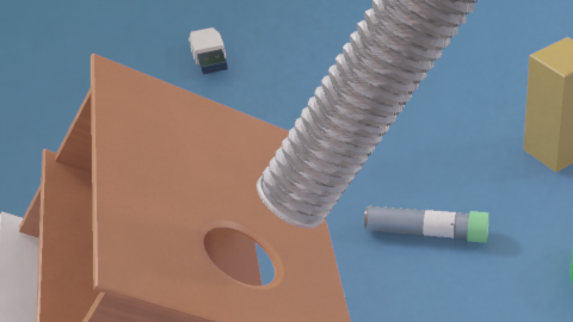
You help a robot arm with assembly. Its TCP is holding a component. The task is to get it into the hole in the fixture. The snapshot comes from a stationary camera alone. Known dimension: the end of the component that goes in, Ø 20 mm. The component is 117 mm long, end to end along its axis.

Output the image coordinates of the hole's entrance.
(242, 253)
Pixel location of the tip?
(289, 202)
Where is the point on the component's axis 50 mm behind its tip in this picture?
(395, 45)
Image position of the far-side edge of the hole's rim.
(254, 235)
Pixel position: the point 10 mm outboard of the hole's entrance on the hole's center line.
(260, 226)
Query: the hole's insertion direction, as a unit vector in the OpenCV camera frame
[-0.53, 0.67, 0.52]
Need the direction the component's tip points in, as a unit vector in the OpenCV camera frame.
[-0.52, 0.67, 0.52]
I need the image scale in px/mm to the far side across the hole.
2.1
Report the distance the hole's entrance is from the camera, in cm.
29.5 cm
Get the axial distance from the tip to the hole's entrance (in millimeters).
22 mm
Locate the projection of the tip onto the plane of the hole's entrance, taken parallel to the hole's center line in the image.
(248, 262)
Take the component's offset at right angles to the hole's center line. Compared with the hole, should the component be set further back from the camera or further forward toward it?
Further back
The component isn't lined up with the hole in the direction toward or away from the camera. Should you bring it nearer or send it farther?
Farther
